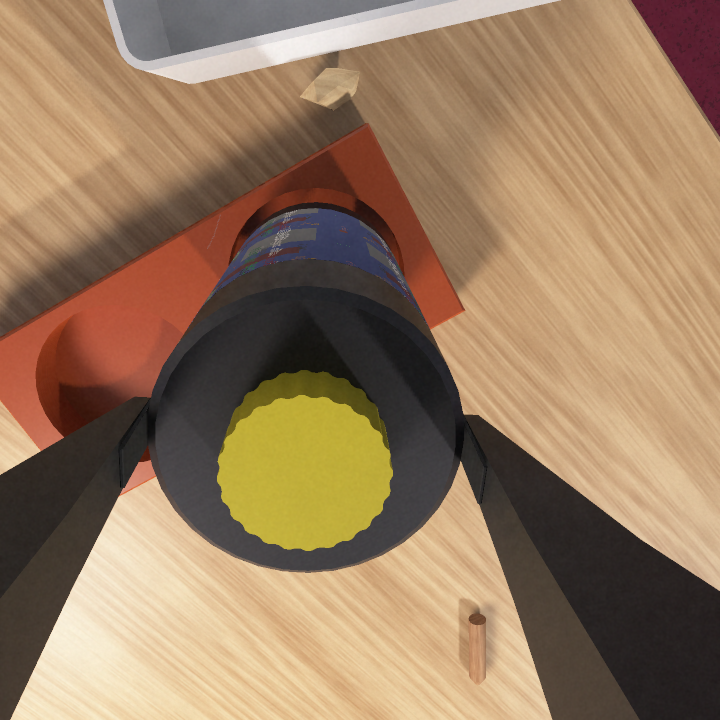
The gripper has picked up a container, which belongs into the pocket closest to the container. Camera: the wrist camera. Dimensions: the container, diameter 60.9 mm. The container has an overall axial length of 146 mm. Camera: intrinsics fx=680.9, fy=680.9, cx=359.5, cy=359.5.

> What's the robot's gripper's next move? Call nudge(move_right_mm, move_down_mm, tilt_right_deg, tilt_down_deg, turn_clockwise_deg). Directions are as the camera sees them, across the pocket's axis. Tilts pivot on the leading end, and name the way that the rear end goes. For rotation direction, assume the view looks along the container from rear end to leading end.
nudge(0.0, -0.1, 0, 0, 0)
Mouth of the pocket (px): (316, 278)
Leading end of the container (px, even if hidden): (316, 284)
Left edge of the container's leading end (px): (240, 285)
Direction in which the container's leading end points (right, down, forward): [-0.05, -0.33, 0.94]
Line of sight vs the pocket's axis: 12°
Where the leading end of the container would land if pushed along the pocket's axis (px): (317, 278)
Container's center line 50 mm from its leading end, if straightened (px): (314, 320)
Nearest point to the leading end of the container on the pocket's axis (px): (316, 284)
